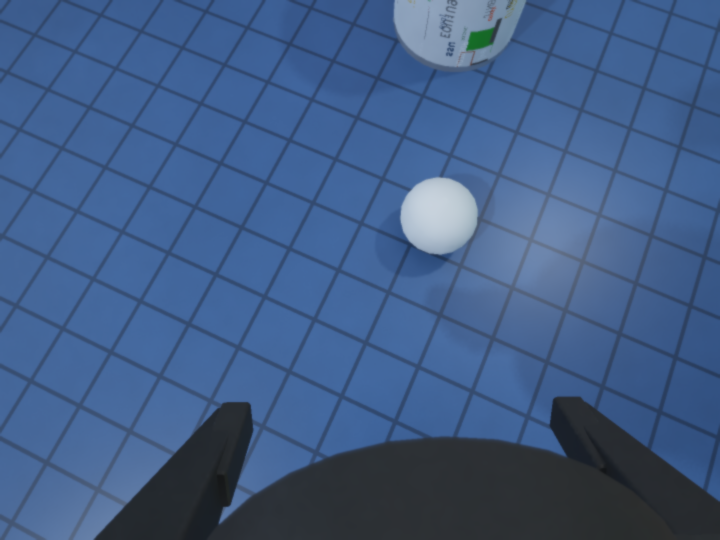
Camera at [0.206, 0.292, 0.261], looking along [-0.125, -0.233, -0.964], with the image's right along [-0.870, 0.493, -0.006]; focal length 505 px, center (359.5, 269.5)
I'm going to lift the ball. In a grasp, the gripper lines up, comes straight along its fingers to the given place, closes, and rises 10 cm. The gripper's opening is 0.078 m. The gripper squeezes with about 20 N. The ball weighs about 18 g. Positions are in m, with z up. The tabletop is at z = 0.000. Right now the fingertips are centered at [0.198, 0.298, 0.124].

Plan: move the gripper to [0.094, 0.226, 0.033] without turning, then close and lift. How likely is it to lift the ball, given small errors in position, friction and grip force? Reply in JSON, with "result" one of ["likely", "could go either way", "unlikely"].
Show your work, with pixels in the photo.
Open fingertips: [415, 173] and [573, 171]
Their height above the table: 0.033 m
Way in: clear.
The fingers overlap it by 0.005 m from their tips.
They only catch its edge, so the first finger pushes it aside.
Answer: {"result": "unlikely"}
